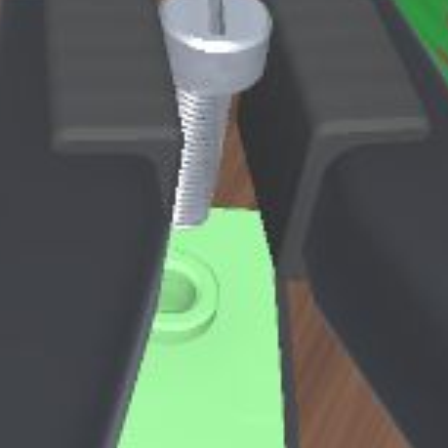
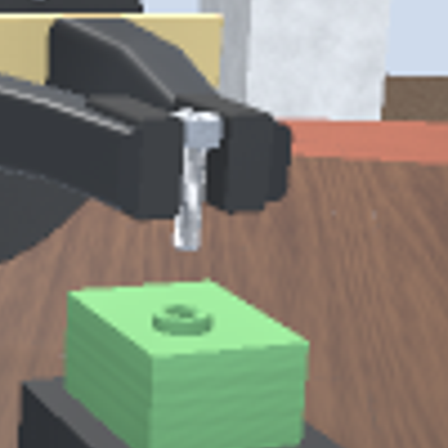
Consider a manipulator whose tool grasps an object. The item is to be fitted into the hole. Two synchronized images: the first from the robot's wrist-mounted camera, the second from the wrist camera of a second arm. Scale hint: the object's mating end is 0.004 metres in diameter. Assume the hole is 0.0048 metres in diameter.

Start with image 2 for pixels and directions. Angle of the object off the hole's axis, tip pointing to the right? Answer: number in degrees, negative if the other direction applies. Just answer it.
-1.2
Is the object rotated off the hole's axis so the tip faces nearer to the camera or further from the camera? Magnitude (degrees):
further, 0.3°
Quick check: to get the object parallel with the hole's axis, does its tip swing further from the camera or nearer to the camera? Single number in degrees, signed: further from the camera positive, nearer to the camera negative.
-0.3
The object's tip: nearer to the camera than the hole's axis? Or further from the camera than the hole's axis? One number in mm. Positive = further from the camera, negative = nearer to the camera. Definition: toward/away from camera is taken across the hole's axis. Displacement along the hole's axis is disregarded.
0
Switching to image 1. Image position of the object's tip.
[184, 212]
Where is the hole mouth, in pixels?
[169, 286]
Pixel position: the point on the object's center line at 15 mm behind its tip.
[208, 62]
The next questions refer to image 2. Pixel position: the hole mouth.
[182, 311]
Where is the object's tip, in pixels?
[185, 247]
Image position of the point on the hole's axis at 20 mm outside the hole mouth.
[189, 177]
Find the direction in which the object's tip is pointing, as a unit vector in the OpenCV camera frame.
[-0.09, 0.94, 0.32]
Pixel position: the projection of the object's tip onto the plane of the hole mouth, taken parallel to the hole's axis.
[182, 310]
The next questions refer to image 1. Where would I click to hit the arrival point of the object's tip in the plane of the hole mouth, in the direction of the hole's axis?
[168, 287]
